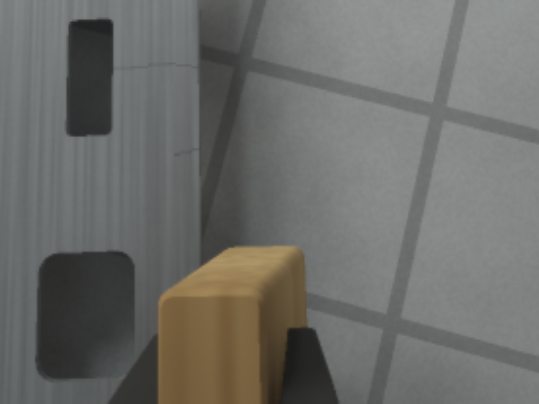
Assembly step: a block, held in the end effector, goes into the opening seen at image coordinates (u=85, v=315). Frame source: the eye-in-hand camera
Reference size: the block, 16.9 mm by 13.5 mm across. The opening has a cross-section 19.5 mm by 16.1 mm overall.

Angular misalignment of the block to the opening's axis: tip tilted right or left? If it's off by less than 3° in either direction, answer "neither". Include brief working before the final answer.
Tip at (264, 303)
30 mm back along its center line: (213, 361)
If it were straight, that would be at (234, 360)
The difference has a component of 21.3 px left
At about 8.18 px/mm, that's 21.3 / 8.18 = 2.6 mm
Its tail end leans asin(2.6 / 30) = 5° that way, so its tip points right
Answer: Right
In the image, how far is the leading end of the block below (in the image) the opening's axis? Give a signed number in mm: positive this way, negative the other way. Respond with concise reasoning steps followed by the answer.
Tip at (264, 303), opening at (85, 315)
Gap along the axis ≈ 3.9 mm
Pushed straight in, it lands at (267, 297)
Its miss has a component of 20.4 px toward the top of the picture
Scale that way ≈ 6.65 px/mm
Offset = 20.4 / 6.65 = 3.1 mm
Answer: -3.1
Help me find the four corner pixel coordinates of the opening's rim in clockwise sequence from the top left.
(38, 254), (135, 250), (134, 379), (34, 383)
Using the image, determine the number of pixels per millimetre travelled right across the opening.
6.1
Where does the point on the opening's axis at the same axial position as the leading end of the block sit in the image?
(77, 322)
